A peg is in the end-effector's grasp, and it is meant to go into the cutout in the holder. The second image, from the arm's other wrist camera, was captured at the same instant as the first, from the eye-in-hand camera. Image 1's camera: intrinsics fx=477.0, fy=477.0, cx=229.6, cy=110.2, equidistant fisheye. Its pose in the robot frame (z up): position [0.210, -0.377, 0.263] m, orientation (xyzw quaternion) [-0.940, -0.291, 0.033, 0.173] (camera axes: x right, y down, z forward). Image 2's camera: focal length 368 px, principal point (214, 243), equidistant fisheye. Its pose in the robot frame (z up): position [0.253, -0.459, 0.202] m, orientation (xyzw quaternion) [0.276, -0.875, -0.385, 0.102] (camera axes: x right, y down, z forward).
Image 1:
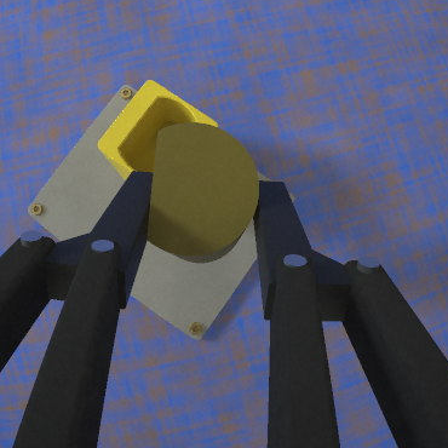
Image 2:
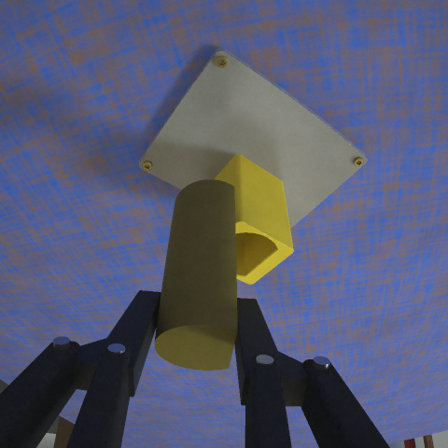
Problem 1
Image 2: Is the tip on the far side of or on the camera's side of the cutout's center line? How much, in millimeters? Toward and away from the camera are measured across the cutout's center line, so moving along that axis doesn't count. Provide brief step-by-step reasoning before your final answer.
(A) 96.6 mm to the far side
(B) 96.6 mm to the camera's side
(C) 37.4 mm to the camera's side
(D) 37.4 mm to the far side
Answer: Image 2: tip at (210, 208), cutout at (245, 256)
Image 1: tip at (200, 220), cutout at (157, 135)
Let g be the gap along the axis, d the offset away from image 2's camera, and s the offset to the right in image 2
s ≈ -18.0 mm
In image 2 it looks -22.9 mm out along the axis: 0.75 g + 0.66 d + 0.04 s = -22.9
In image 1 it looks -38.0 mm out along the axis: 0.31 g + 0.89 d + 0.32 s = -38.0
Solving: g = 3.3 mm, d = -37.4 mm
=> C

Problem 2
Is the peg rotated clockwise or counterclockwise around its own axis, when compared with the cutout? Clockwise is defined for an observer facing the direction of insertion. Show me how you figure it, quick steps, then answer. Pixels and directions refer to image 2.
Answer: Across its tip, its midline runs from (182, 207) to (239, 210)
Matched to the cutout, that would run from (186, 196) to (233, 221)
So it's rolled about 30° counterclockwise
=> counterclockwise

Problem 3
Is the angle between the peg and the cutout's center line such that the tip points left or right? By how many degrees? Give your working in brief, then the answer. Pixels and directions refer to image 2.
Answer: Tip at (210, 208)
50 mm back along its center line: (206, 295)
If it were straight, that would be at (205, 295)
The difference has a component of 1.4 px right
At about 2.61 px/mm, that's 1.4 / 2.61 = 0.5 mm
Its back end leans asin(0.5 / 50) = 1° that way, so its tip points left
=> left, 1 degree

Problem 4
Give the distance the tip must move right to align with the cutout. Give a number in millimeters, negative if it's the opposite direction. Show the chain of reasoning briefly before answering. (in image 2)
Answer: Tip at (210, 208), cutout at (245, 256)
Gap along the axis ≈ 2.9 mm
Pushed straight in, it lands at (211, 204)
Its miss has a component of 35.0 px left
Scale that way ≈ 1.94 px/mm
Offset = 35.0 / 1.94 = 18.0 mm
=> +18.0

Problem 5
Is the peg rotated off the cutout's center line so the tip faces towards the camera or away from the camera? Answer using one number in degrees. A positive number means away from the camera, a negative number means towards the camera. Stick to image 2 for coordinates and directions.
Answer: 0
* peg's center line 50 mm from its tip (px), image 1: (194, 201)
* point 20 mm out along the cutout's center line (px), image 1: (152, 120)
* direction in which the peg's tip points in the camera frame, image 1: [-0.03, 0.34, 0.94]
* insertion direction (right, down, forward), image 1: [-0.04, 0.34, 0.94]
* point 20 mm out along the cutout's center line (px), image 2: (246, 285)
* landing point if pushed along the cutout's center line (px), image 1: (200, 221)
